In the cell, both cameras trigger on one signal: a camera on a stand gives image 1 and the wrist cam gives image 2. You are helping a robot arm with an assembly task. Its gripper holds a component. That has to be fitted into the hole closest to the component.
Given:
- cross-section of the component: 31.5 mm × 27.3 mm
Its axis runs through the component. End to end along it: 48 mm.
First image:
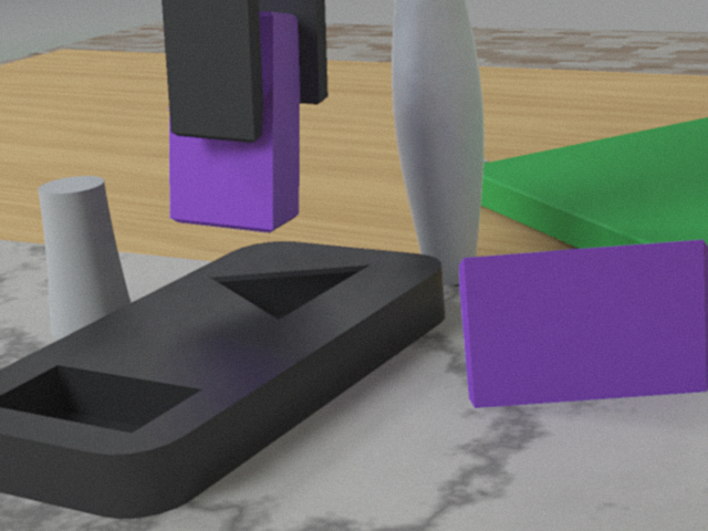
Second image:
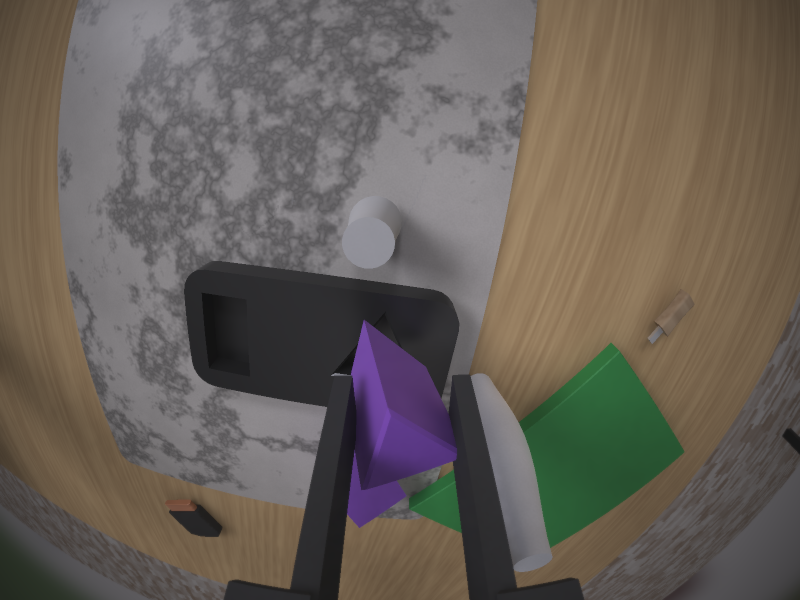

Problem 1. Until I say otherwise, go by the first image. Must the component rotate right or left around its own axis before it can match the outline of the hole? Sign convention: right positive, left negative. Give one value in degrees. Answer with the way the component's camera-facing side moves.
-24

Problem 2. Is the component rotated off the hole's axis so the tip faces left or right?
Left

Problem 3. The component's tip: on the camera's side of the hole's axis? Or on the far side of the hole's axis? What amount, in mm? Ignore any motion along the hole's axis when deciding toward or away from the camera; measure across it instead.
5.0 mm to the far side

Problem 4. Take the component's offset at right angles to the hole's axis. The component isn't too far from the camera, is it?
Yes, it is.

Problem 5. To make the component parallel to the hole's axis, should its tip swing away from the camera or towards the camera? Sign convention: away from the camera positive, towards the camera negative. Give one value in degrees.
9

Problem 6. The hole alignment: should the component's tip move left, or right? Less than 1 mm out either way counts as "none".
Right

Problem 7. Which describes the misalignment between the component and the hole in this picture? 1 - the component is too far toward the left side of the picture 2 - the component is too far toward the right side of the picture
1
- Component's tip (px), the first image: (247, 224)
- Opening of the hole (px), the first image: (286, 286)
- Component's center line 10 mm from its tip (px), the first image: (247, 181)
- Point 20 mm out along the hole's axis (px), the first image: (276, 202)
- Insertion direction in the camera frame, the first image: [0.09, 0.95, 0.31]
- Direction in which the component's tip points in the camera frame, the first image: [-0.01, 0.99, 0.15]
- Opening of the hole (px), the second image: (378, 360)
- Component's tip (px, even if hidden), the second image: (378, 360)
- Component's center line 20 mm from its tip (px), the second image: (388, 393)
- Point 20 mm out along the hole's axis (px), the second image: (376, 388)
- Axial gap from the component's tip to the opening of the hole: 14.1 mm
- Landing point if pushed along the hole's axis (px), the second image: (380, 341)
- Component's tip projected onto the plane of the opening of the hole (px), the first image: (254, 283)
